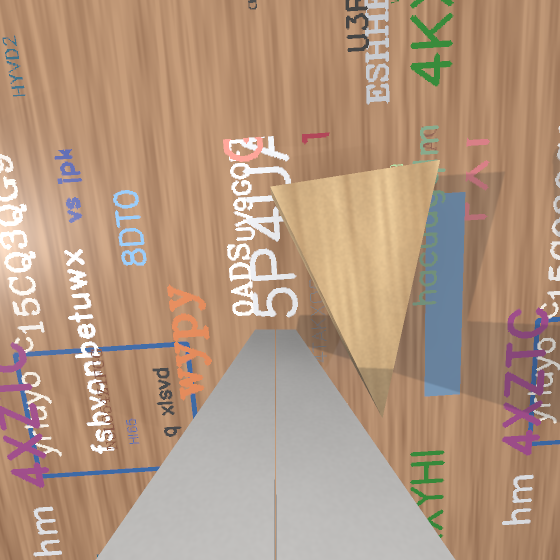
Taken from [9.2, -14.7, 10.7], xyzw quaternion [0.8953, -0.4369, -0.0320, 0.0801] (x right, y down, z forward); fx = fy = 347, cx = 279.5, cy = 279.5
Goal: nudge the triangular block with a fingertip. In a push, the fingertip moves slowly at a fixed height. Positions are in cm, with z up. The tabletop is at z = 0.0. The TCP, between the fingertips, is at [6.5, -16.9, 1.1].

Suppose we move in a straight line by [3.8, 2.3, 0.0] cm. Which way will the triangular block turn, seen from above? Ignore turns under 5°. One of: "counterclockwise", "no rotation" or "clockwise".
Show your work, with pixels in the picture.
The push goes from [275, 341] to [294, 183].
In the picture, it goes mostly up.
The center of mass is at [348, 254]. Projected to the push's height, it's at [344, 252].
The push's line passes left of the center of mass.
Pushing up, left of the center of mass, turns it clockwise.
Answer: clockwise

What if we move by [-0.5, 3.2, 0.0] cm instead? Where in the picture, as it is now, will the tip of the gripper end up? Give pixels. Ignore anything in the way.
[172, 287]
